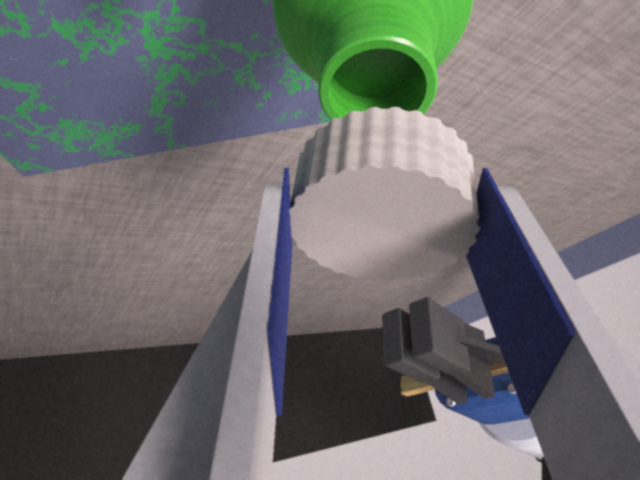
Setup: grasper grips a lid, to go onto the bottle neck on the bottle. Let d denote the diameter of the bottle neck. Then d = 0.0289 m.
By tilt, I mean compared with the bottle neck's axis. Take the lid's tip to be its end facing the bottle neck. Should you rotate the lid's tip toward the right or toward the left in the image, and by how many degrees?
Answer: Toward the left, 5°
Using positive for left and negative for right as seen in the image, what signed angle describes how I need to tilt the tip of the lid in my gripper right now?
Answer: 5°
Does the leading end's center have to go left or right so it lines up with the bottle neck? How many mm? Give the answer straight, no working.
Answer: 0 mm
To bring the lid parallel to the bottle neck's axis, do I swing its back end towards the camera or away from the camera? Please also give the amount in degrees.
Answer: 1° away
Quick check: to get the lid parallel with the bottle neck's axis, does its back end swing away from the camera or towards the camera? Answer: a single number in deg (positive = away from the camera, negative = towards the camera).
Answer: 1
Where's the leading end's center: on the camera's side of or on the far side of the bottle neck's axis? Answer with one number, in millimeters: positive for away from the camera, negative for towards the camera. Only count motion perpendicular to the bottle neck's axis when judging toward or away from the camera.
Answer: 0
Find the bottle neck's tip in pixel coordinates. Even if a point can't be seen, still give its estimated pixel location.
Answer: (377, 92)
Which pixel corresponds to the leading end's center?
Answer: (383, 176)
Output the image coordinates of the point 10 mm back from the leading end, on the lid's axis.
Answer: (381, 213)
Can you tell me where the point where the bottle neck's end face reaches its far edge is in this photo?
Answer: (380, 135)
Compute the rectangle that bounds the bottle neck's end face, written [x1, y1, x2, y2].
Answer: [320, 39, 435, 135]
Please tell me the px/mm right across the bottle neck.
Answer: 4.1
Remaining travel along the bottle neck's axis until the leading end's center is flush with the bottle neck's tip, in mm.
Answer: 28 mm
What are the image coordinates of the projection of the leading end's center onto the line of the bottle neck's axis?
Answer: (383, 176)
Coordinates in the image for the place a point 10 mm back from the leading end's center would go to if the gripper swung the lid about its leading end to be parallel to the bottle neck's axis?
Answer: (385, 214)
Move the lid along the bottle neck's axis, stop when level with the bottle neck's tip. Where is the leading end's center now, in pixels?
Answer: (377, 92)
